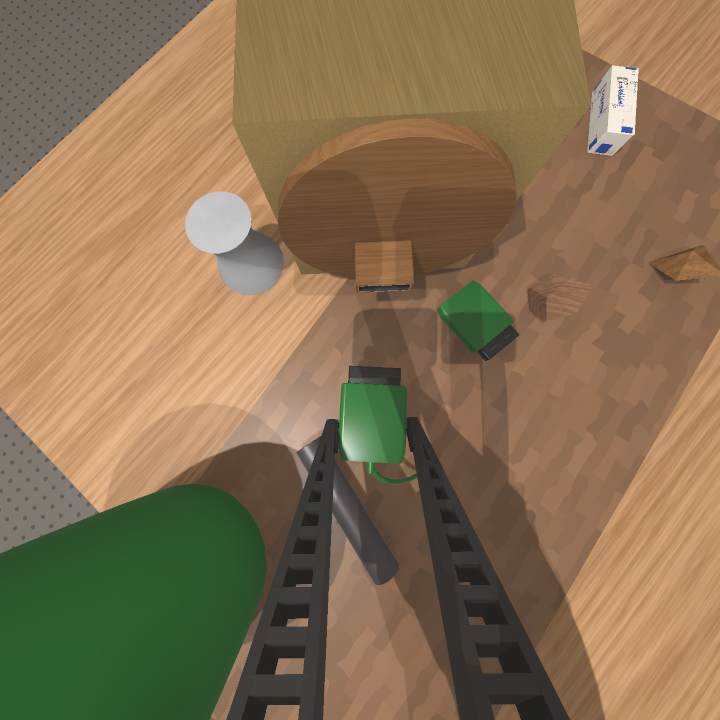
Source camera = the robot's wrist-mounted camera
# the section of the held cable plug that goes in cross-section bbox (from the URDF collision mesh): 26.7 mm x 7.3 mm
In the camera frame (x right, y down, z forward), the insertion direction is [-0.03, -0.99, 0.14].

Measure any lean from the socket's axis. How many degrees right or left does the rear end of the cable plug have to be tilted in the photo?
5° right.
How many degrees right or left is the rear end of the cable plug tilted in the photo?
5° left.
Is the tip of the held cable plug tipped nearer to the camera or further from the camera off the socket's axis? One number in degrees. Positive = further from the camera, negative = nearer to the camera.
+1
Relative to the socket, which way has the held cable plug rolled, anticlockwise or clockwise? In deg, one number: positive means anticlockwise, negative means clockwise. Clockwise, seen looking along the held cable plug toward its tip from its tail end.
0
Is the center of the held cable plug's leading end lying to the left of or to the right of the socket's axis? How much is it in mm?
6.7 mm left
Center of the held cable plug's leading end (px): [374, 367]
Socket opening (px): [384, 288]
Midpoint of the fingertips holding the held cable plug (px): [371, 421]
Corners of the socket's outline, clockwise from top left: [358, 286], [410, 284], [408, 290], [359, 291]
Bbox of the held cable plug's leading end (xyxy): [348, 365, 401, 369]
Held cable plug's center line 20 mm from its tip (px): [373, 406]
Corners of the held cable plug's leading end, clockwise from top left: [348, 365], [401, 368], [399, 369], [349, 367]
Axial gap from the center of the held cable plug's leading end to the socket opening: 43.0 mm
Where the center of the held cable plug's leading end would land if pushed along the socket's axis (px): [371, 288]
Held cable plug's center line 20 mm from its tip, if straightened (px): [376, 406]
